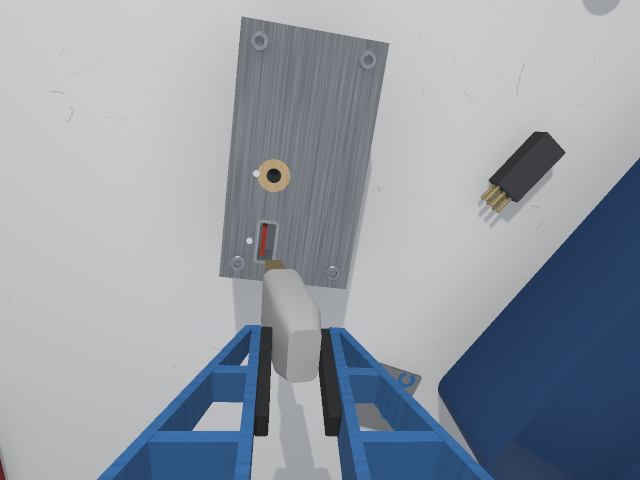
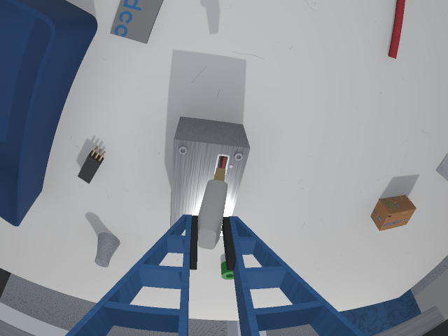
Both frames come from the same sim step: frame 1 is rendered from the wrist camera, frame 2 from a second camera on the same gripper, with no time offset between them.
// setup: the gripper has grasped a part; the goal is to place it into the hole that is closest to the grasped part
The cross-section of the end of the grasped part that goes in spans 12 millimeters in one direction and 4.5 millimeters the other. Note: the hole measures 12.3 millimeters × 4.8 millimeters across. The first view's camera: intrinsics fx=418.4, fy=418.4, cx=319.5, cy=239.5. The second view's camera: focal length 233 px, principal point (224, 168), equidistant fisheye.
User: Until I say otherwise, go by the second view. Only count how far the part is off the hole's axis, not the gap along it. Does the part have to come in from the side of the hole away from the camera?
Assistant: No

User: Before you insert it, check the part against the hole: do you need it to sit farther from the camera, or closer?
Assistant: Farther

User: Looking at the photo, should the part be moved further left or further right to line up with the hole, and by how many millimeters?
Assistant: Further right, 1.5 mm

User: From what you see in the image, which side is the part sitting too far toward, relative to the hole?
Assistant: The left

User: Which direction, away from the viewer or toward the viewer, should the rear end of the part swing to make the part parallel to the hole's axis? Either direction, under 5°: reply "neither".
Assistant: neither

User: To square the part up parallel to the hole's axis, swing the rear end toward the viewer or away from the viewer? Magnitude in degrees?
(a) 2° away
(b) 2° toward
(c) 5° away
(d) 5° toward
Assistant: a

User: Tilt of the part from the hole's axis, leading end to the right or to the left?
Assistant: Right

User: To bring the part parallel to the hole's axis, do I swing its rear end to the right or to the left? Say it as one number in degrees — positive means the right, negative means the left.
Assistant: +10

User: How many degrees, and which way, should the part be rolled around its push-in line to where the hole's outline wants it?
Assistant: 4° clockwise.

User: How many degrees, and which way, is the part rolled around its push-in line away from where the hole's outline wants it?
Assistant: 4° counterclockwise.
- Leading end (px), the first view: (272, 280)
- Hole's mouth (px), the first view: (266, 242)
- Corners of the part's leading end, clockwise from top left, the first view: (264, 259), (281, 259), (279, 299), (263, 300)
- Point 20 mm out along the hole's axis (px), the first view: (264, 263)
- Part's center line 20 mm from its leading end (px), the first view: (285, 313)
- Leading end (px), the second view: (220, 178)
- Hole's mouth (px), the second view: (221, 165)
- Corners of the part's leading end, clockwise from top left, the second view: (216, 167), (225, 168), (223, 188), (214, 186)
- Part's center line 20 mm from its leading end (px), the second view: (213, 206)
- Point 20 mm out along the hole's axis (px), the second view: (223, 188)
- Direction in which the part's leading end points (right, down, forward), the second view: [0.11, -0.55, 0.83]
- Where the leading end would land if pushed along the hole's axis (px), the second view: (218, 157)
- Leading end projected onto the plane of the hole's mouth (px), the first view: (272, 258)

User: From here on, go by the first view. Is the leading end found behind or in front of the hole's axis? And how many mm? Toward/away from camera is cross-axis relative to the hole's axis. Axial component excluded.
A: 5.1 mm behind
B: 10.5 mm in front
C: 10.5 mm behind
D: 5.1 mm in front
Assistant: A

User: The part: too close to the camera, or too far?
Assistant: Too far
